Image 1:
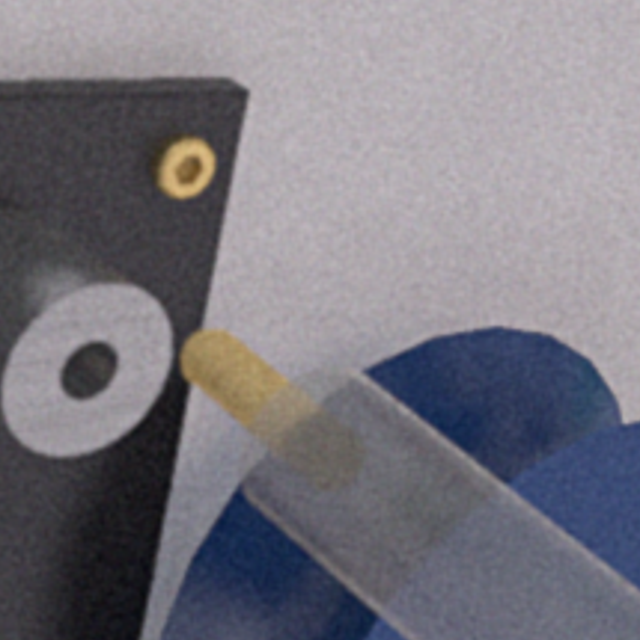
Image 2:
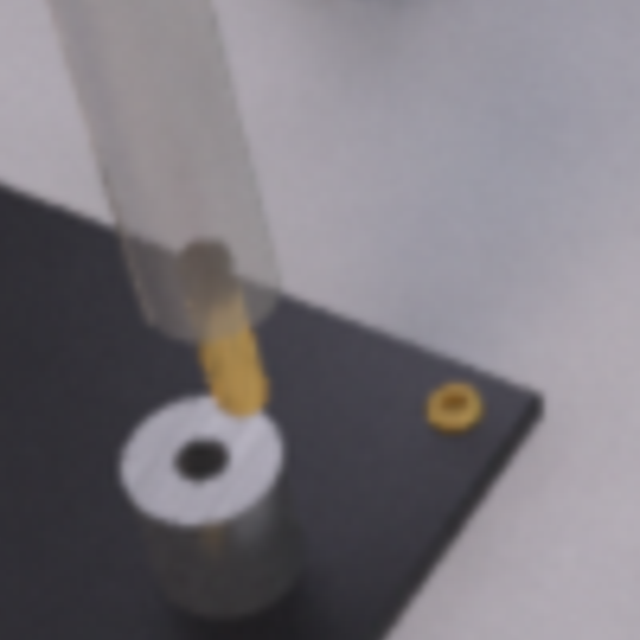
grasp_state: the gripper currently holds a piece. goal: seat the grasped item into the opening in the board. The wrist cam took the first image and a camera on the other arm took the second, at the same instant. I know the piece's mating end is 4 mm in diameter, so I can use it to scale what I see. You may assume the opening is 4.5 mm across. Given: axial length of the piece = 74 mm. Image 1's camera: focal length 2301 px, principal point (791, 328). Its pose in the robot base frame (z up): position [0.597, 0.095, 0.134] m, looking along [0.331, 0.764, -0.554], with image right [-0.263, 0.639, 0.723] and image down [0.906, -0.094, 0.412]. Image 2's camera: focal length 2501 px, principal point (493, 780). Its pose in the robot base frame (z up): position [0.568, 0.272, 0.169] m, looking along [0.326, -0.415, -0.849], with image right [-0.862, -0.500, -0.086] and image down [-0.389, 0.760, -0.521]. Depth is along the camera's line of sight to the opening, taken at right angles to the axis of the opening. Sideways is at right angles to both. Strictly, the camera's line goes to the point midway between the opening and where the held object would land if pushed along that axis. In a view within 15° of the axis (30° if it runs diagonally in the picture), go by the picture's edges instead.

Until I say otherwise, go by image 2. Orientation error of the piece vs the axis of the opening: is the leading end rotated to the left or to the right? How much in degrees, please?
1° right

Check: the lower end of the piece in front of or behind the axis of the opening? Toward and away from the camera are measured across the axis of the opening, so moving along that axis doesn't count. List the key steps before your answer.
Image 2: leading end at (242, 402), opening at (201, 459)
Image 1: leading end at (203, 351), opening at (89, 370)
Let g be the gap along the axis, d the offset away from image 2's camera, and s the offset to the right in image 2
s ≈ 4.2 mm
In image 2 it looks 3.2 mm out along the axis: 0.65 g + 0.76 d - 0.01 s = 3.2
In image 1 it looks -5.3 mm across the axis (down is positive): 0.99 d - 0.13 s = -5.3
Solving: g = 10.6 mm, d = -4.8 mm
Final answer: In front

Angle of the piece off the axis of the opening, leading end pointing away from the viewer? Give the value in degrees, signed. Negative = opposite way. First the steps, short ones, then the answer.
Leading end at (242, 402)
30 mm back along its center line: (154, 87)
If it were straight, that would be at (163, 100)
The difference has a component of 16.3 px away from the viewer
At about 10.73 px/mm, that's 16.3 / 10.73 = 1.5 mm
Its tail end leans asin(1.5 / 30) = 3° that way, so its leading end points toward the viewer
Final answer: -3

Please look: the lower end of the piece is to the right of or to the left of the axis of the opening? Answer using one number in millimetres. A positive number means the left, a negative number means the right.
-4.2
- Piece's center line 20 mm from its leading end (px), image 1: (391, 507)
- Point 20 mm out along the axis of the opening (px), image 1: (268, 506)
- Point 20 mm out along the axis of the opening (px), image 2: (150, 285)
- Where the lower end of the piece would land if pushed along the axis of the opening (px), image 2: (266, 490)
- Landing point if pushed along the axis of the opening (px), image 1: (109, 283)
